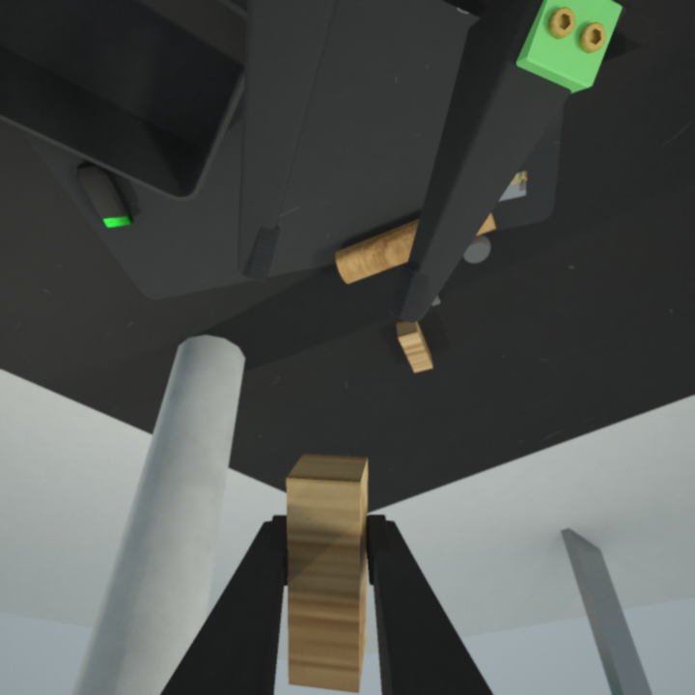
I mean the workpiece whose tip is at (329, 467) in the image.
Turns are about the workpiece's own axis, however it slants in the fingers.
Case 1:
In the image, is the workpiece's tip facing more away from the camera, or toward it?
Toward
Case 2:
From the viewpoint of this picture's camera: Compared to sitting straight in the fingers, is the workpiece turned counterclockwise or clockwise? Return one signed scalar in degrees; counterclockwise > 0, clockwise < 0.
-10
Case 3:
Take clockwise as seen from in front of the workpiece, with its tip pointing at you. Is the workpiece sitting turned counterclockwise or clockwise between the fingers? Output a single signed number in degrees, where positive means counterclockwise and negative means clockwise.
-10
